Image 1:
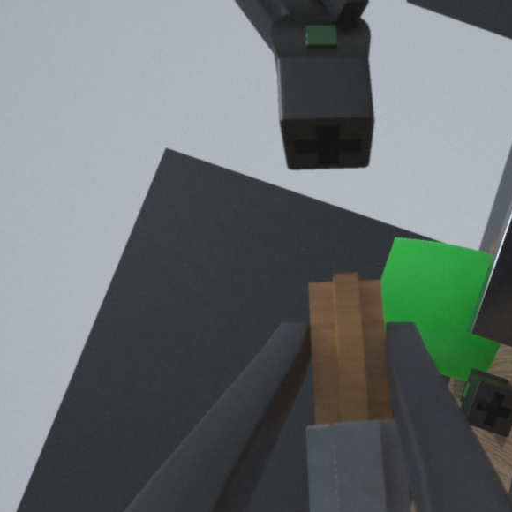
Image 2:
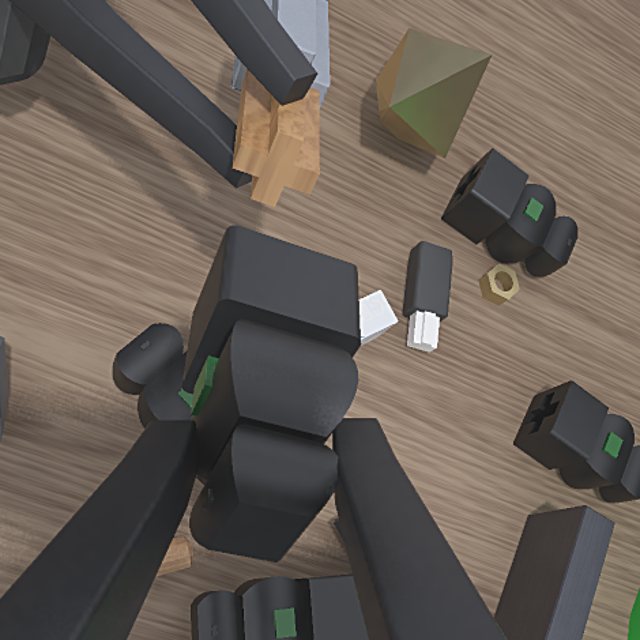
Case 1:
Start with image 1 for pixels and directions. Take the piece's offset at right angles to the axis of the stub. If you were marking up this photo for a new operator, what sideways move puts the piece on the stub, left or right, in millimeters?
Right, 2 mm
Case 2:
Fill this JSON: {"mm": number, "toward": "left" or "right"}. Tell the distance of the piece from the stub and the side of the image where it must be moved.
{"mm": 2, "toward": "right"}
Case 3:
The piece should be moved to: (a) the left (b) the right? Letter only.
b
